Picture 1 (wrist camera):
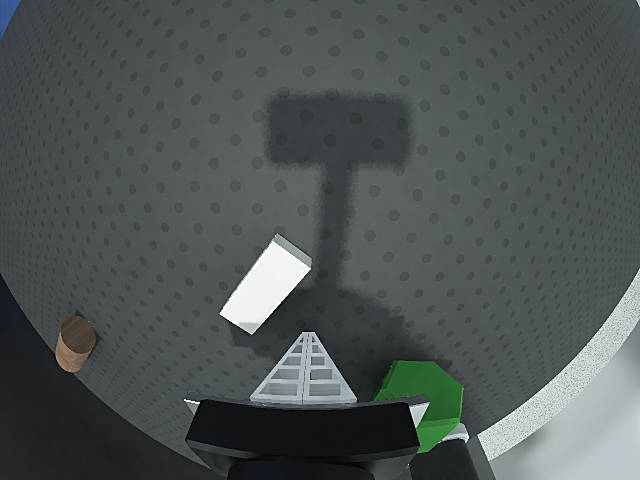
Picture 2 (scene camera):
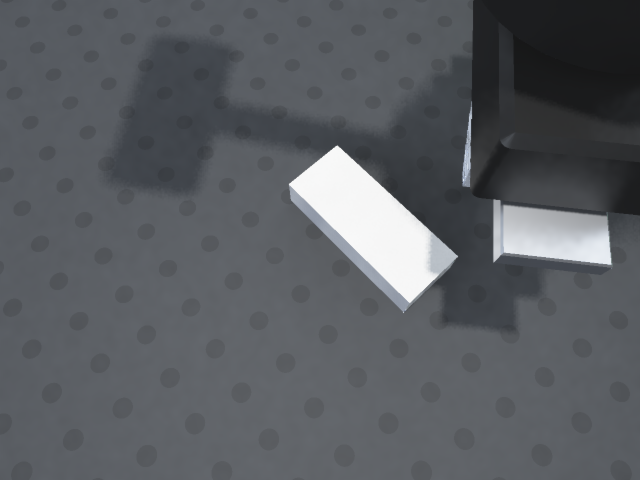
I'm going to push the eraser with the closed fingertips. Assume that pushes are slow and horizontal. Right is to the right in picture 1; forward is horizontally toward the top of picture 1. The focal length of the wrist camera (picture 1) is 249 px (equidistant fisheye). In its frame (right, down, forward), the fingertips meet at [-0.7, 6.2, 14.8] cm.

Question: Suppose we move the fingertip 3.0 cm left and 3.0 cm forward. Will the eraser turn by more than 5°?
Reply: Yes.
